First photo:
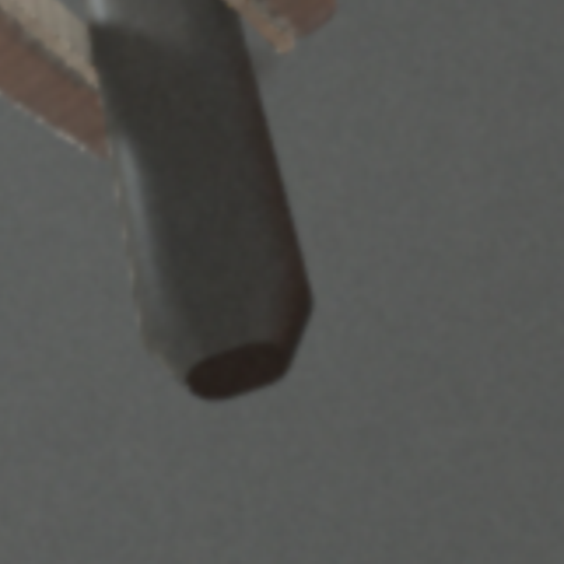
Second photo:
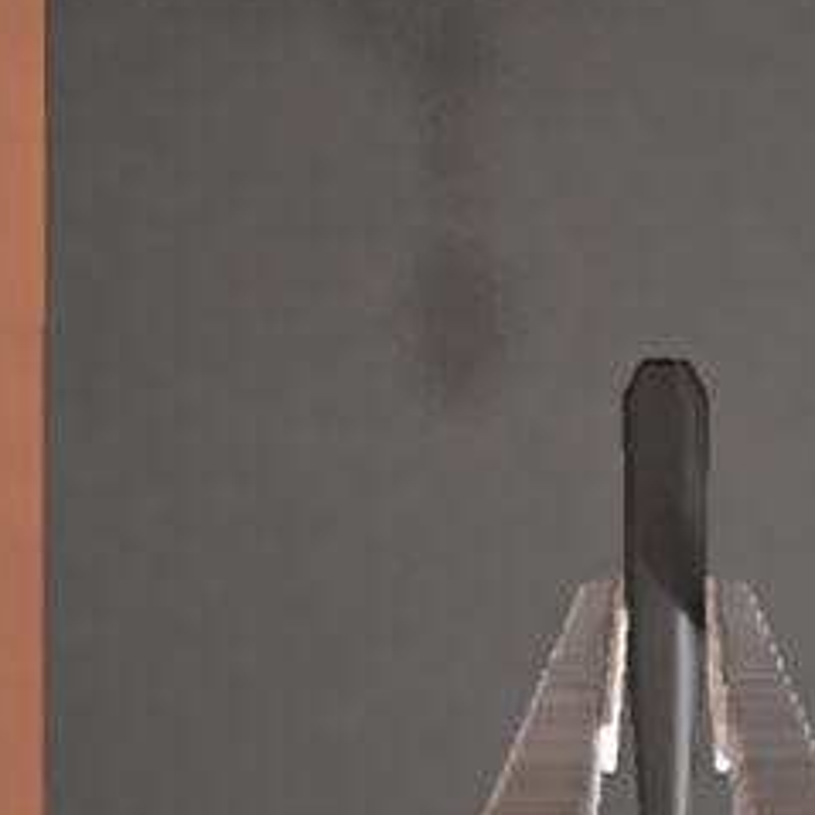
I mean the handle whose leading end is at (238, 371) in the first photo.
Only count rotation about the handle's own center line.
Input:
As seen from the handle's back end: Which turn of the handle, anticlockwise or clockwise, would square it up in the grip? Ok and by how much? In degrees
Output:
19° clockwise
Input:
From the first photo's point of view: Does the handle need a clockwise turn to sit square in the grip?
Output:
no
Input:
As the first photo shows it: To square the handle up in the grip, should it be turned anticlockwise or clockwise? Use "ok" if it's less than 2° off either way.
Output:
anticlockwise
